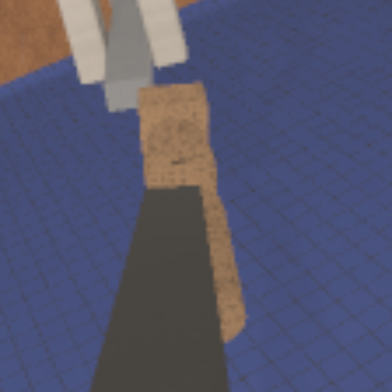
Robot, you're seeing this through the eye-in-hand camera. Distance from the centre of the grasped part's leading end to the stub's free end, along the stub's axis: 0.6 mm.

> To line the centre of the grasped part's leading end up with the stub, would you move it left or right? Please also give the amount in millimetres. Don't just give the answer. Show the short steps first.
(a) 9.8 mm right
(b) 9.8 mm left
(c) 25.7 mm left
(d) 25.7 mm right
Leading end at [171, 107], stub at [128, 94]
Gap along the axis ≈ 0.6 mm
Pushed straight on, it lands at [171, 106]
Its miss has a component of 43.4 px right
Scale that way ≈ 4.42 px/mm
Offset = 43.4 / 4.42 = 9.8 mm
So: b
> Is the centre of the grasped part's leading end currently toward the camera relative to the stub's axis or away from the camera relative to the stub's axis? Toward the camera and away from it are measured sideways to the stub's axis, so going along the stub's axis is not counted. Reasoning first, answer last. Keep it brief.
Leading end at [171, 107], stub at [128, 94]
Gap along the axis ≈ 0.6 mm
Pushed straight on, it lands at [171, 106]
Its miss has a component of 11.9 px away from the camera
Scale that way ≈ 3.97 px/mm
Offset = 11.9 / 3.97 = 3.0 mm
So: Away
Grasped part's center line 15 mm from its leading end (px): [176, 141]
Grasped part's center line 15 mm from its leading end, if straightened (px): [173, 139]
